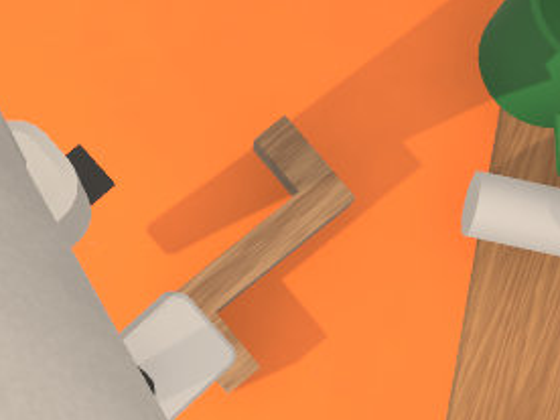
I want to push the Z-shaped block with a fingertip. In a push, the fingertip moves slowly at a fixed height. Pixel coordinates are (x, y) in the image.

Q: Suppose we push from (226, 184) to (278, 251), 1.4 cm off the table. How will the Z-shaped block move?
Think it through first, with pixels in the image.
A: In the image, it goes mostly down.
The center of mass is at (256, 254).
The push's line passes right of the center of mass.
Pushing down, right of the center of mass, turns it clockwise.
Answer: It slides, and turns clockwise by about 15° (seen from above).
